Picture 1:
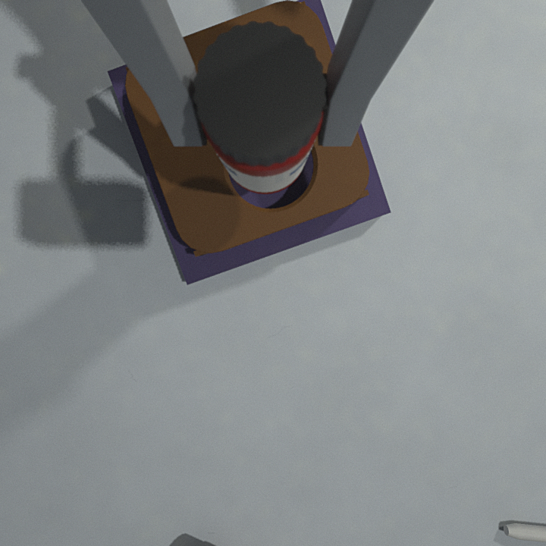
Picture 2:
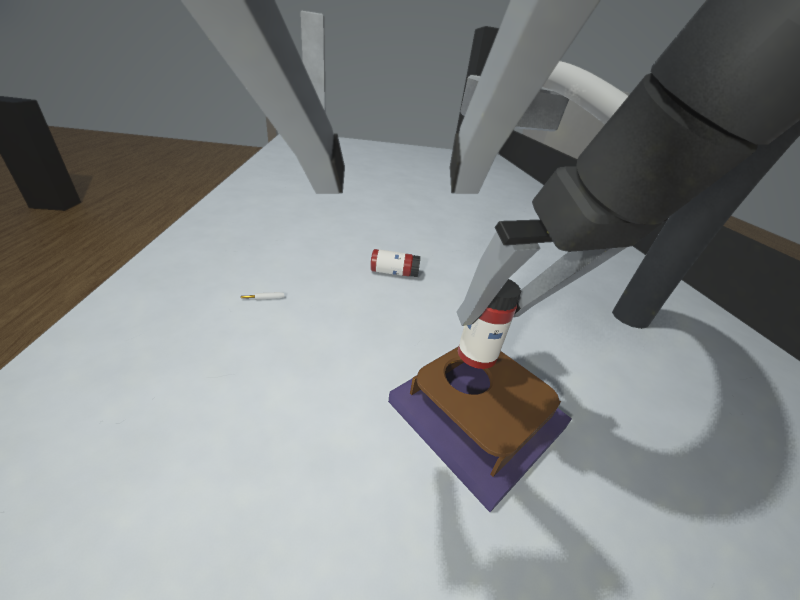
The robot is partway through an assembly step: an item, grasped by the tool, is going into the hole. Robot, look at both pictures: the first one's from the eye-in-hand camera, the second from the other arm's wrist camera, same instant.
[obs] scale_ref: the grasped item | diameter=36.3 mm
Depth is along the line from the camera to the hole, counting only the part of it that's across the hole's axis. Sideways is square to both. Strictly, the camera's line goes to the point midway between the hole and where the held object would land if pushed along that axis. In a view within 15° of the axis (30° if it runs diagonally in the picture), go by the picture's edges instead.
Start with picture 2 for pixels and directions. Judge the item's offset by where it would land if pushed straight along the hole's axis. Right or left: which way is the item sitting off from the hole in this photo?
right
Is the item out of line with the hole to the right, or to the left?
right
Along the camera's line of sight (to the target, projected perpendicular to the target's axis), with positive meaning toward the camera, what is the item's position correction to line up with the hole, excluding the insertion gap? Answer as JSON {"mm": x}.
{"mm": 1.6}
